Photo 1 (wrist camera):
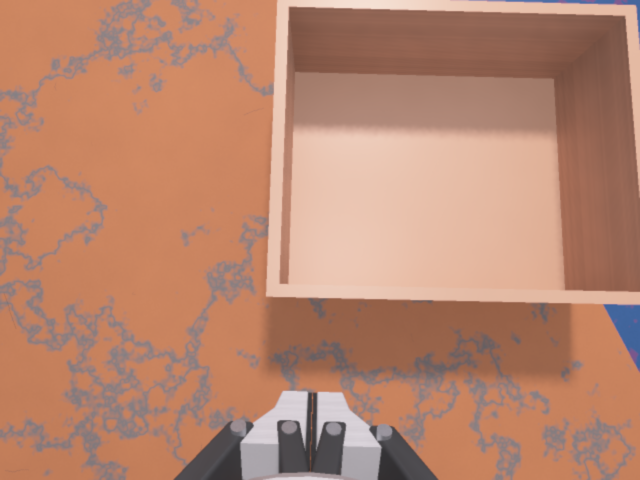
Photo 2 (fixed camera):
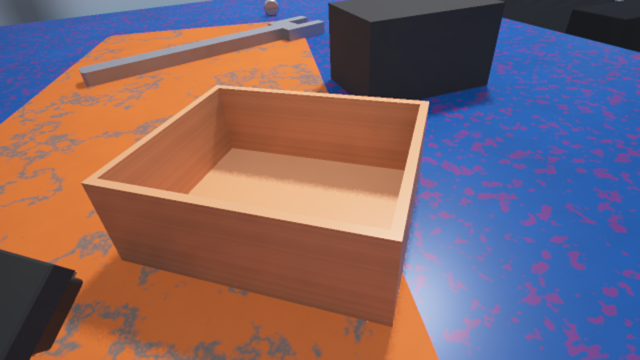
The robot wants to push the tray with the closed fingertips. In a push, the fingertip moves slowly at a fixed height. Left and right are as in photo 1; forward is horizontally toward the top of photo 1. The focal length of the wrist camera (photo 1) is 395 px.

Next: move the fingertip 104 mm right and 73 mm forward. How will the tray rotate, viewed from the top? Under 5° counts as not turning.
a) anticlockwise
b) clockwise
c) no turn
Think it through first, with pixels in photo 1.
The push goes from [312, 408] to [592, 204].
In photo 1, it goes mostly right.
The center of mass is at [434, 169]. Projected to the push's height, it's at [443, 160].
The push's line passes below the center of mass.
Pushing right, below the center of mass, turns it counterclockwise.
Answer: a
